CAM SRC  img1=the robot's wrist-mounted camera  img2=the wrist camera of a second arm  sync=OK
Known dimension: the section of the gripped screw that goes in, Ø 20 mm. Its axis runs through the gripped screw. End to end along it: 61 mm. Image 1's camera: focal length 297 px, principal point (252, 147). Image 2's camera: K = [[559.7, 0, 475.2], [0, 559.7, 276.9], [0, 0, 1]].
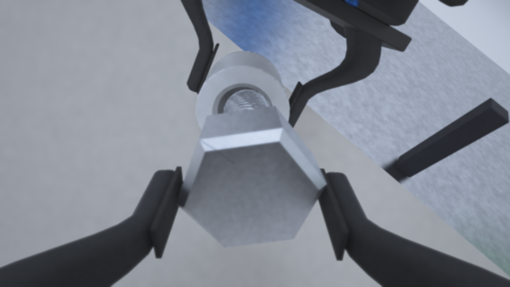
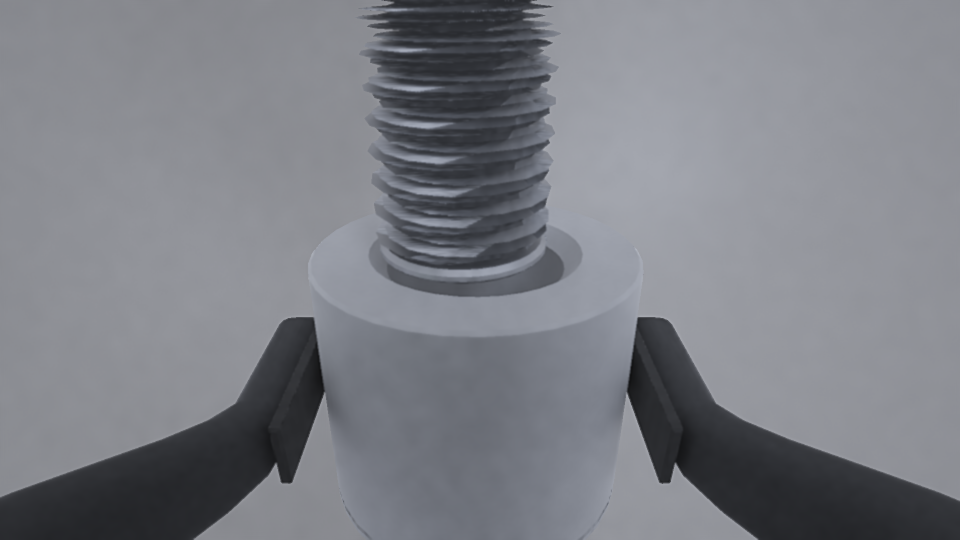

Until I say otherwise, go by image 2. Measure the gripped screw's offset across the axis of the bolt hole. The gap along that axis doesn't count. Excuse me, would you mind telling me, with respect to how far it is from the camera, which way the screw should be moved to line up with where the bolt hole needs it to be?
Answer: Farther from the camera
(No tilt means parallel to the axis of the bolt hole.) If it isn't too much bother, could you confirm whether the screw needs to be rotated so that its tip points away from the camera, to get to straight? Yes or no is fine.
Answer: No
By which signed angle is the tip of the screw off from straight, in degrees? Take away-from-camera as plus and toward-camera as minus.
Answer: +2°
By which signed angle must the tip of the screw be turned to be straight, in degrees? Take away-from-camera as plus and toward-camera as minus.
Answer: -2°
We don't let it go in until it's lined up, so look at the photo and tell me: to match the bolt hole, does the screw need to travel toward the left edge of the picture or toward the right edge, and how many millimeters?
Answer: Toward the right edge, 1.4 mm
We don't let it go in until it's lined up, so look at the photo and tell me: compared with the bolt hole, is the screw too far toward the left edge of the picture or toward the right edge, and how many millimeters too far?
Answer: Toward the left edge, 1.4 mm
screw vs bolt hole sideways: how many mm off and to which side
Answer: 1.4 mm, left
